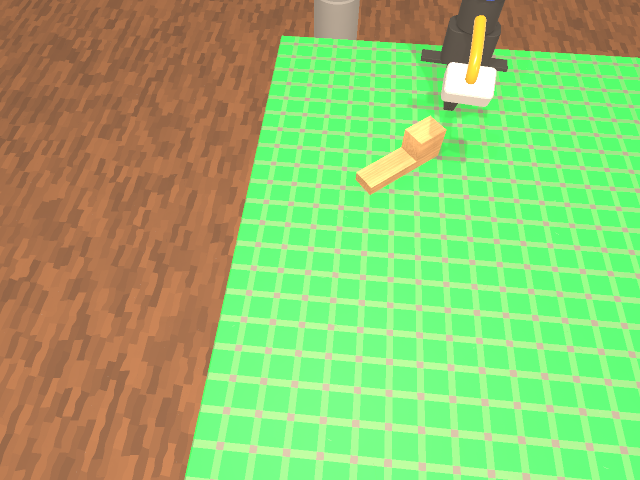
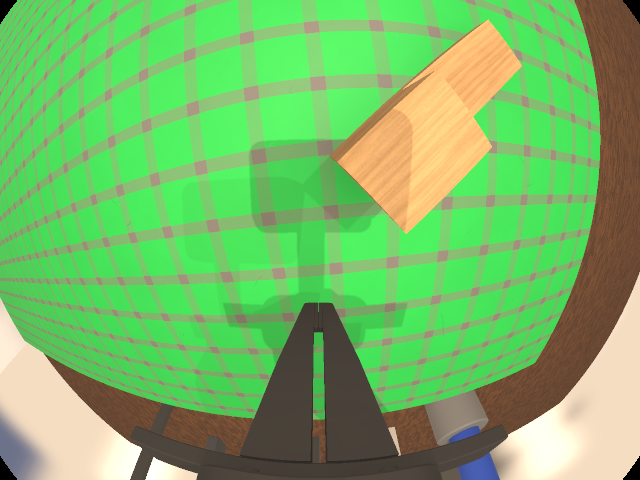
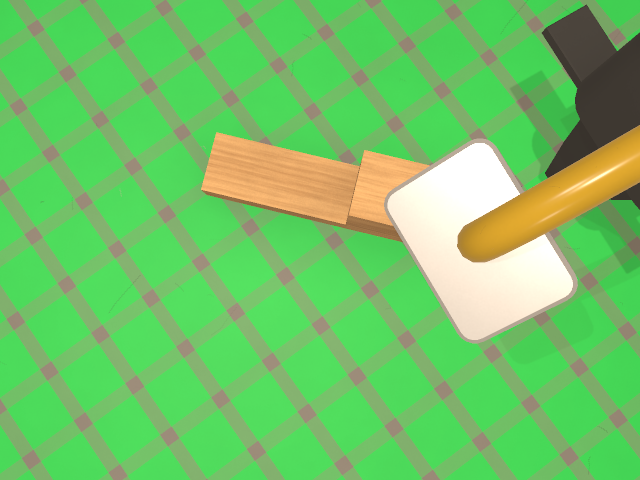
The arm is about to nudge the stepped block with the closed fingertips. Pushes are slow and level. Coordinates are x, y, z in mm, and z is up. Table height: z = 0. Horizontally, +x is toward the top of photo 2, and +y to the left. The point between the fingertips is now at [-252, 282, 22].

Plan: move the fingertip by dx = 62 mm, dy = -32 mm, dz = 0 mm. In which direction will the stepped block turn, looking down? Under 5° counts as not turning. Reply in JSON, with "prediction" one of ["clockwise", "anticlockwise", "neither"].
{"prediction": "neither"}

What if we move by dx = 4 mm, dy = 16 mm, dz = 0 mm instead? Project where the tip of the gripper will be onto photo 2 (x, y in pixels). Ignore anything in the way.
[288, 299]

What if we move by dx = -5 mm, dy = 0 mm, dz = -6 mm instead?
[318, 306]

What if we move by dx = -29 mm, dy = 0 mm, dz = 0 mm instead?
[318, 341]

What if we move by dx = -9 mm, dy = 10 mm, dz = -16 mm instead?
[301, 300]
